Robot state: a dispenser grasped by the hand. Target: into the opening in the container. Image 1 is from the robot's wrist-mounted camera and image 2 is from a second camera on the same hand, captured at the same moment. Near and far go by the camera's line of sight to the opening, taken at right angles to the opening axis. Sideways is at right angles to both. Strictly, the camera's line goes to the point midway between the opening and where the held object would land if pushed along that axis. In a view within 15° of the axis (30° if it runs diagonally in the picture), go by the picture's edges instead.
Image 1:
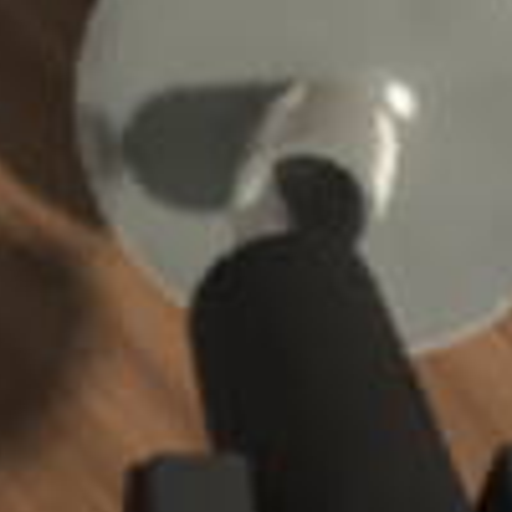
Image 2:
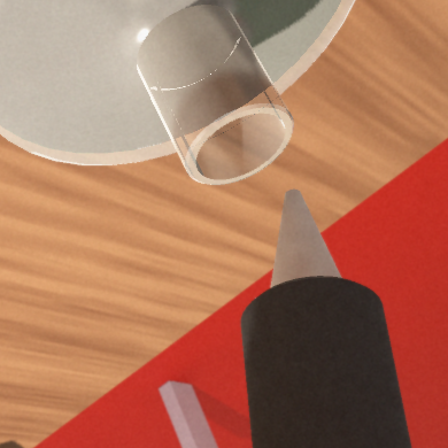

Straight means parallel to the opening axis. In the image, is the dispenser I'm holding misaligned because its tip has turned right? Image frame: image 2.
Yes
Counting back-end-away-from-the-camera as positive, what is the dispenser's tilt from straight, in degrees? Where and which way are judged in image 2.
-11 degrees
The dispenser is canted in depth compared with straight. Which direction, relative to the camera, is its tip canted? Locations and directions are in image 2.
Away from the camera
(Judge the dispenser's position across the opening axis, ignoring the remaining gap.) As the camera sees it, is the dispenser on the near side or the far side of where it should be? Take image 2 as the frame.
the far side
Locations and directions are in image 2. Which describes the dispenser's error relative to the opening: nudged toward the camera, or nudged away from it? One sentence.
It's nudged away from the camera.
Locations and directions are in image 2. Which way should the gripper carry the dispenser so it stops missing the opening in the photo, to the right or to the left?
It should carry it to the left.
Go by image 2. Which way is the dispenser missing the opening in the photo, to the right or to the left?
It's missing it to the right.
